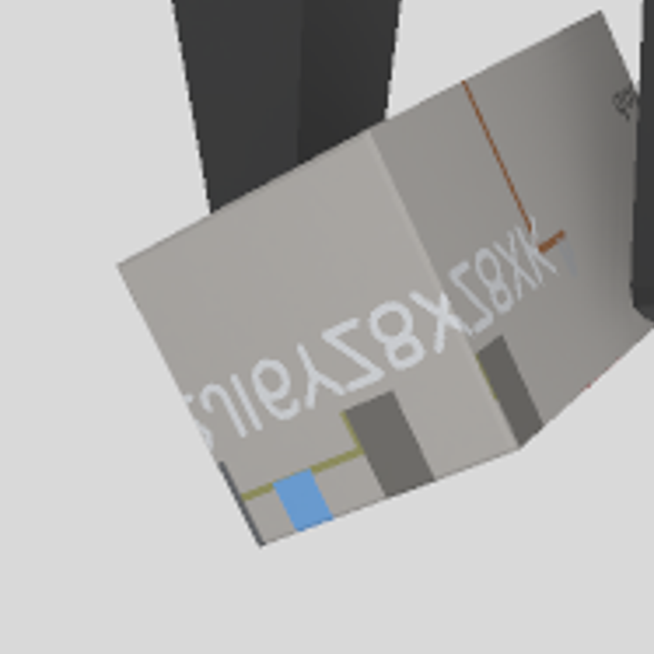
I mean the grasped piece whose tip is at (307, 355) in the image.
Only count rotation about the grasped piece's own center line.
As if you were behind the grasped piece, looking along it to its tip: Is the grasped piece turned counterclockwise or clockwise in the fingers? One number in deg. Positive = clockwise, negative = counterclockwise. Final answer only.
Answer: 20
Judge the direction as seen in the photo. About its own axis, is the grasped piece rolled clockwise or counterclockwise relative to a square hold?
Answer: Counterclockwise
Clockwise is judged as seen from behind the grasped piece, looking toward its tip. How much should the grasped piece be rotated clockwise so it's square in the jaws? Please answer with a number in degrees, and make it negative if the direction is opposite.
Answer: -20
